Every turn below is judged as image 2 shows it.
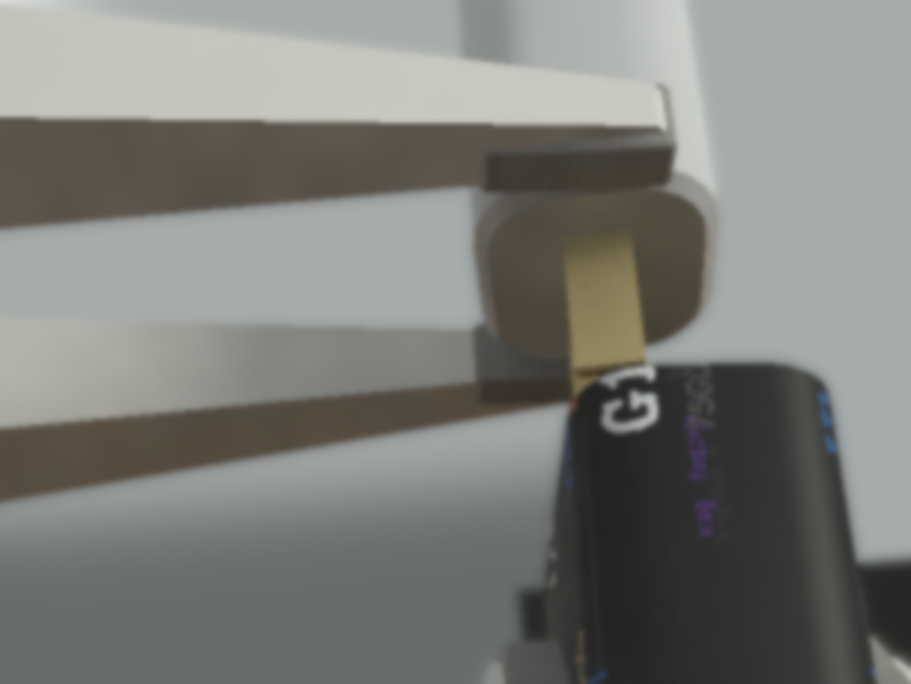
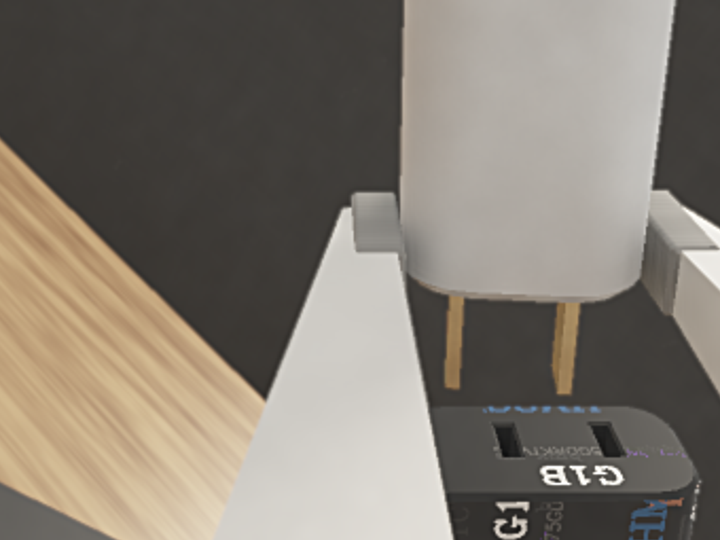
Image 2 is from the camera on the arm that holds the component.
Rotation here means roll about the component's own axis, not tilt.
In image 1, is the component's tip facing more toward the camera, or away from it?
toward
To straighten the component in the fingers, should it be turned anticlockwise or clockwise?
anticlockwise
